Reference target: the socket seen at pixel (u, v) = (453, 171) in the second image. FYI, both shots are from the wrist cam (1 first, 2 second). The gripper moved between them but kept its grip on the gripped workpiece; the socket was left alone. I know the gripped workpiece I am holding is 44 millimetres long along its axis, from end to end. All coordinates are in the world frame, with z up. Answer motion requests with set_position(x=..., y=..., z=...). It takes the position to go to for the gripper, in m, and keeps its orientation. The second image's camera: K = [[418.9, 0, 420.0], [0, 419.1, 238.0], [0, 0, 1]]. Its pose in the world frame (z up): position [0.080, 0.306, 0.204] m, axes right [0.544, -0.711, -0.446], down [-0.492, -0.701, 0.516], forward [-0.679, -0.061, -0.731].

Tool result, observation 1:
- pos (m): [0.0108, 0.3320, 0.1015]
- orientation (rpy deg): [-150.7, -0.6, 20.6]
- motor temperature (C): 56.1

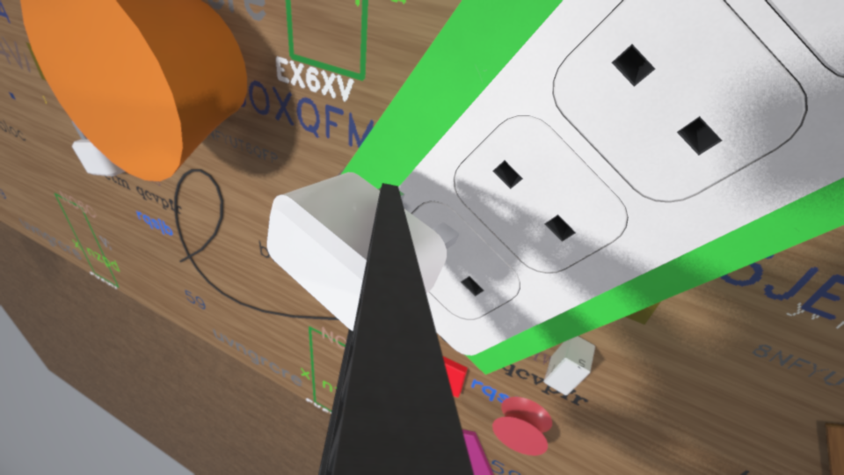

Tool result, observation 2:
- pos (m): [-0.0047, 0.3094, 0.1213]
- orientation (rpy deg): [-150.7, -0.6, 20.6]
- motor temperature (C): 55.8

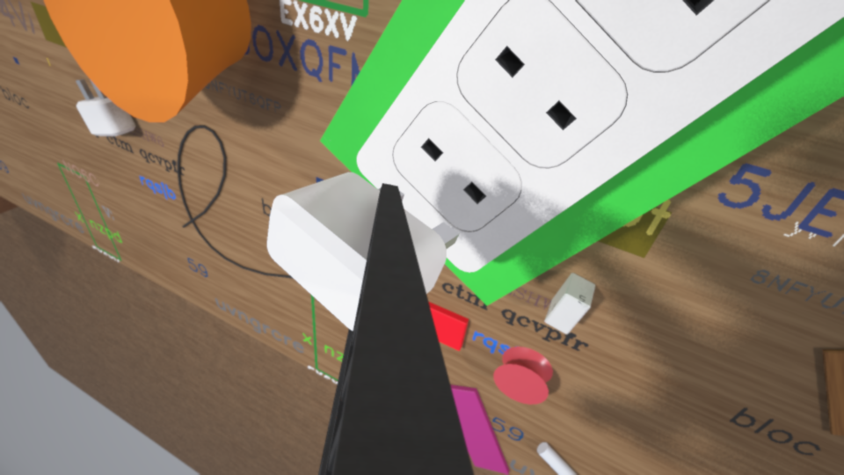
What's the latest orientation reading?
[-150.7, -0.6, 20.6]
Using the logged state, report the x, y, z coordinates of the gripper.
[-0.0047, 0.3094, 0.1213]
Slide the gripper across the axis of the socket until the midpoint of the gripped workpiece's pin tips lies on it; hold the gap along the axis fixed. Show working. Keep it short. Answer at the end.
Now at [-0.0047, 0.3094, 0.1213]
Move by [-0.0003, 0.0020, 0.0000]
x: -0.0047 - 0.0003 = -0.0050
y: 0.3094 + 0.0020 = 0.3114
z: 0.1213 + 0.0000 = 0.1213
Answer: set_position(x=-0.0050, y=0.3114, z=0.1213)
